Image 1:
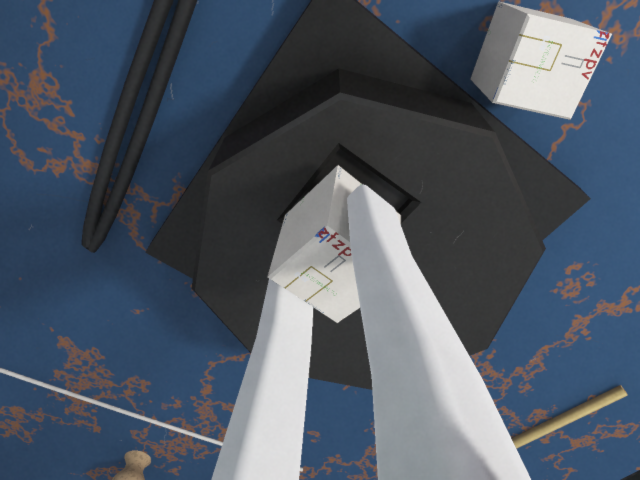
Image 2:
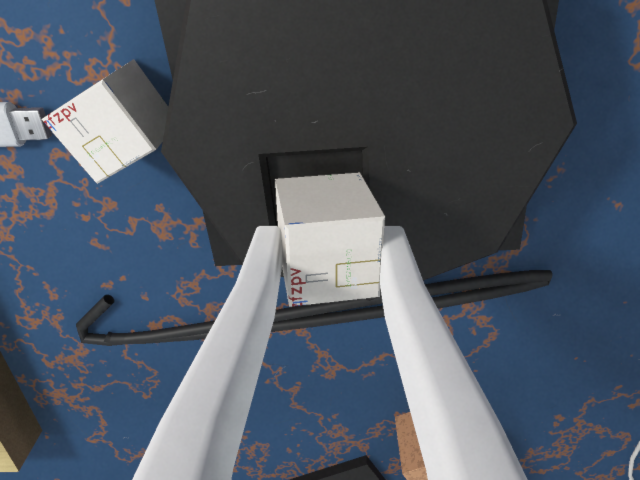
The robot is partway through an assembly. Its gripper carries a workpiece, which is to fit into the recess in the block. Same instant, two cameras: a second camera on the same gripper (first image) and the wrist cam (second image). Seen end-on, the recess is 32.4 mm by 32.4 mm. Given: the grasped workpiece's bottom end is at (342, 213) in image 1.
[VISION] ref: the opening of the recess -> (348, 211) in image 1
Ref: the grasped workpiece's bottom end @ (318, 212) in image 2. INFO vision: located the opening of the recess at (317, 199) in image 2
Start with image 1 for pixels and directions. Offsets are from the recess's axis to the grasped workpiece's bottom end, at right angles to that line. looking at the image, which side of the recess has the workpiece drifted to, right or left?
left
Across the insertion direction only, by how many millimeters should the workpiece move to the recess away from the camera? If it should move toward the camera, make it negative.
+1.7 mm
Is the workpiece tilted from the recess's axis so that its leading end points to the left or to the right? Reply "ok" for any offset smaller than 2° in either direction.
Right
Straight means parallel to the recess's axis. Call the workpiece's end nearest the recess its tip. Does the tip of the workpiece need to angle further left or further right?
Further left
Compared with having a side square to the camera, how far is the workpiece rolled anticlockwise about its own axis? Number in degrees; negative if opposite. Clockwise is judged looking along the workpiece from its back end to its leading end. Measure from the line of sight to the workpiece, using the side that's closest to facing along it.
-35
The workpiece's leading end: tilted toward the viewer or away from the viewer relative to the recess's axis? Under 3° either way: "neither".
Toward
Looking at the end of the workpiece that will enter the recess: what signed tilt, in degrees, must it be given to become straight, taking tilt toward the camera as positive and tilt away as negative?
-8°
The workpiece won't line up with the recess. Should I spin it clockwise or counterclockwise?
Spin it 4° counterclockwise.
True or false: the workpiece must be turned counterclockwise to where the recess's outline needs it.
True
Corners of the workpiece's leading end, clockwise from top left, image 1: (289, 213), (338, 166), (396, 213), (345, 254)
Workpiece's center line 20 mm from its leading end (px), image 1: (336, 251)
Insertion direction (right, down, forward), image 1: [0.02, -0.53, 0.85]
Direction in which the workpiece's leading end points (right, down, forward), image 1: [0.12, -0.64, 0.76]
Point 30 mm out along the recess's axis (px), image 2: (315, 245)
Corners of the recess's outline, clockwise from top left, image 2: (265, 159), (362, 152), (365, 236), (277, 241)
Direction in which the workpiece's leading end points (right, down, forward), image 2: [-0.16, -0.51, 0.85]
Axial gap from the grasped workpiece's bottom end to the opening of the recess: 4.4 mm
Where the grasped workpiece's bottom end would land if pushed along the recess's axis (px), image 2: (318, 206)
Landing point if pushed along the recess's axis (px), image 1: (341, 207)
